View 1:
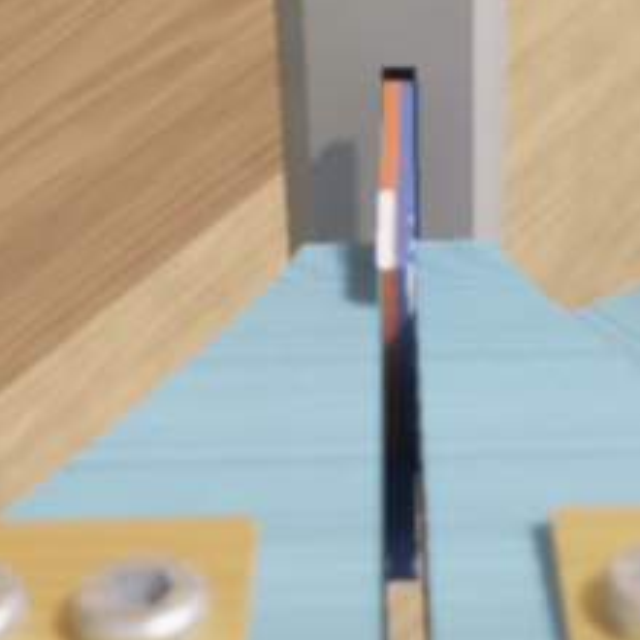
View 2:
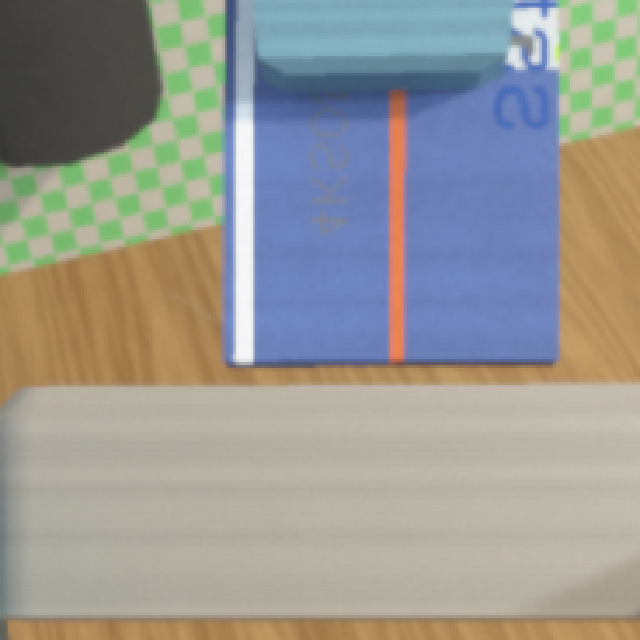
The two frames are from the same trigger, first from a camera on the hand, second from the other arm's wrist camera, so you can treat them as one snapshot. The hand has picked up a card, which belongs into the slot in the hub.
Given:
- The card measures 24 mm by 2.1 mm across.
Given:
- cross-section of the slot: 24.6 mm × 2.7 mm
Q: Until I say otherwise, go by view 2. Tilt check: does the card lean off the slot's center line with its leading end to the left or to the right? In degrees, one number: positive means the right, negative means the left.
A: 0

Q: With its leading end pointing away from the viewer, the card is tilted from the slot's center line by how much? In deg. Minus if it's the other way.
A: 0

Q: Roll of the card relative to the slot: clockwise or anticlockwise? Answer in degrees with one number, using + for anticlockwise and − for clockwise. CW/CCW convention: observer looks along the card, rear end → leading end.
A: 0
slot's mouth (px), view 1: (402, 212)
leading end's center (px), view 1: (401, 223)
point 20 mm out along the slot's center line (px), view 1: (399, 328)
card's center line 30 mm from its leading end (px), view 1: (399, 416)
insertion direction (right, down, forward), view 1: [0.01, -0.50, 0.87]
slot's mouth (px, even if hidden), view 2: (388, 397)
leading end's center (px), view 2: (389, 364)
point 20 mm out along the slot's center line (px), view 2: (388, 122)
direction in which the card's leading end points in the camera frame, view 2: [0.00, 1.00, -0.03]
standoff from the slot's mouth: 2.4 mm
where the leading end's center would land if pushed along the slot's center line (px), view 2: (389, 397)
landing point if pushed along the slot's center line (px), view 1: (402, 211)
